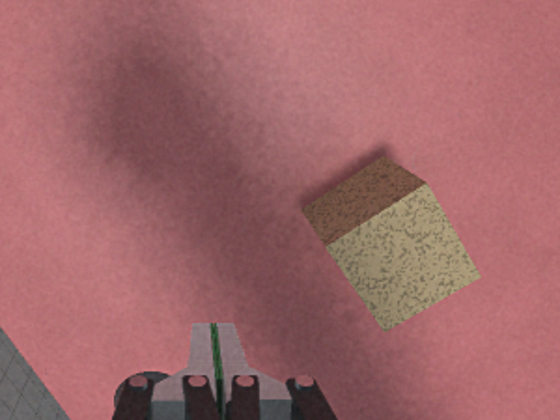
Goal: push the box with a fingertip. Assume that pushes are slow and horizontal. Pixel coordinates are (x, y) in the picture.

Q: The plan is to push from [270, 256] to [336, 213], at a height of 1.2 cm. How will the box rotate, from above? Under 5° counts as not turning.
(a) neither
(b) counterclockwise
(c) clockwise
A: c
